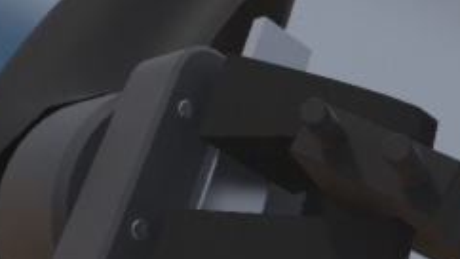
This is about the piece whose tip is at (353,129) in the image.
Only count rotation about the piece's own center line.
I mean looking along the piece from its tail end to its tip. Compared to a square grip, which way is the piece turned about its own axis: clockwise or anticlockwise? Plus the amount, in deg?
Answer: anticlockwise, 16°
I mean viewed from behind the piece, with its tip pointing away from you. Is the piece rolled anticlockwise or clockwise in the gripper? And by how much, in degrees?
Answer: anticlockwise, 16°
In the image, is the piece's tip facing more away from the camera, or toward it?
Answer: toward
